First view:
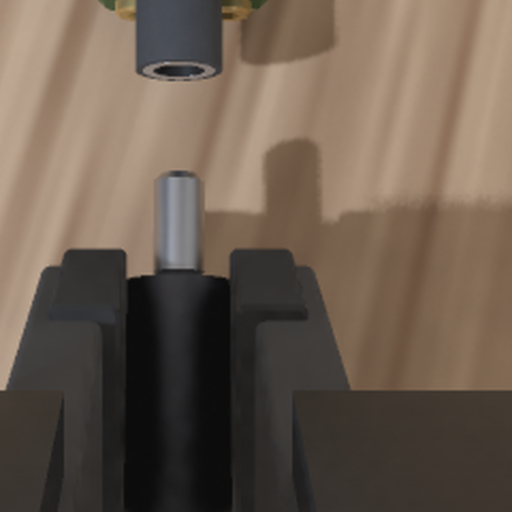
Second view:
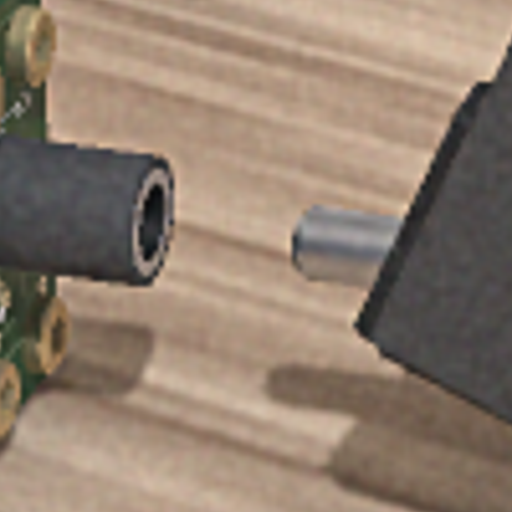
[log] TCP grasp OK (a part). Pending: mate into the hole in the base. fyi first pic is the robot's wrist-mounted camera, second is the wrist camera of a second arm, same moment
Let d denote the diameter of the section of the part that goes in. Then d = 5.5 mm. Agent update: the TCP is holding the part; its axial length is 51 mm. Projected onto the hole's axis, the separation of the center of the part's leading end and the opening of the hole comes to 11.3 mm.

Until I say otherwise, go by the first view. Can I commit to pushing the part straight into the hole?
Yes. It's lined up and straight, so slide it straight in.
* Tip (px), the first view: [179, 173]
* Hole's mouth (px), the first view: [179, 70]
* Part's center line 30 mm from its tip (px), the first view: [177, 477]
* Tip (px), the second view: [299, 240]
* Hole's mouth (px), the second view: [152, 221]
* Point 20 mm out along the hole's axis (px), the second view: [413, 257]
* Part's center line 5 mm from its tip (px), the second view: [365, 250]
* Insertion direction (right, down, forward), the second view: [-0.96, -0.15, 0.24]
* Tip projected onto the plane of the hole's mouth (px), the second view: [152, 220]
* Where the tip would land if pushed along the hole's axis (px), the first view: [179, 70]
